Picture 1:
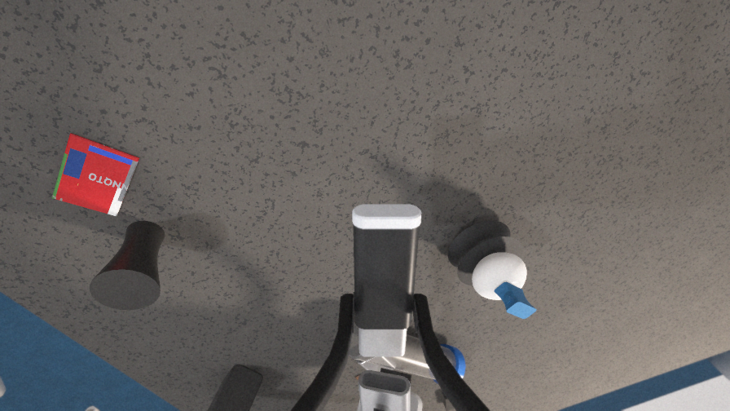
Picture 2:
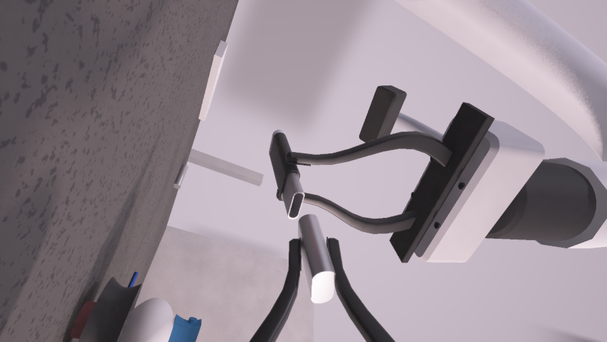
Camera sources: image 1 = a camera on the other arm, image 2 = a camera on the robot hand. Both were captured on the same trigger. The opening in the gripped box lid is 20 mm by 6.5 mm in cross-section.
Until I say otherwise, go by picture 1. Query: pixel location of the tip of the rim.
(382,350)
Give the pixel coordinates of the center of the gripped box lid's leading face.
(384,382)
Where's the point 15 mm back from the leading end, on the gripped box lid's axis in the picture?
(384,402)
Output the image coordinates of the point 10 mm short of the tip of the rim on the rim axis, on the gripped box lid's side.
(381,366)
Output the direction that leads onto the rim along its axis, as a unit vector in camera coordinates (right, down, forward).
[0.00, -0.87, -0.50]
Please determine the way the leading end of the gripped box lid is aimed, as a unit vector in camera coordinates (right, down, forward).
[-0.06, -0.86, -0.51]
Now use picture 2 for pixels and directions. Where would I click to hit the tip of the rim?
(296,205)
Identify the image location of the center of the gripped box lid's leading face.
(307,230)
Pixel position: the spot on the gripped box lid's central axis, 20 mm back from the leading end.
(316,263)
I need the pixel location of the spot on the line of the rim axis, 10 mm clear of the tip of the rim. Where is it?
(300,218)
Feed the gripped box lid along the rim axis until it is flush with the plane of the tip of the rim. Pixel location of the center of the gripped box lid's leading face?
(300,207)
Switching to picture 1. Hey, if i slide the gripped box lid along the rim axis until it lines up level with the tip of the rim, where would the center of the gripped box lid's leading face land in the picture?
(385,356)
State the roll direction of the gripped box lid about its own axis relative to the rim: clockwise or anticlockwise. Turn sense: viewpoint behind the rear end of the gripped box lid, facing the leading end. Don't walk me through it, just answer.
anticlockwise
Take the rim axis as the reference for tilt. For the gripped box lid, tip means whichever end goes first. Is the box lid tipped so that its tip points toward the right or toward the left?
Its tip points toward the left.
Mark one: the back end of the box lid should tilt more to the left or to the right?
left
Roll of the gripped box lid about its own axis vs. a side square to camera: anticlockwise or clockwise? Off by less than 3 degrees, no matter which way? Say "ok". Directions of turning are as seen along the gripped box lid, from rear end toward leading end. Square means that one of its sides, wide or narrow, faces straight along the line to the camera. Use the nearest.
anticlockwise
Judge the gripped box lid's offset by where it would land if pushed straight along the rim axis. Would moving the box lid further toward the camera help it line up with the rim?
No
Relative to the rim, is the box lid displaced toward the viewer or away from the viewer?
Toward the viewer
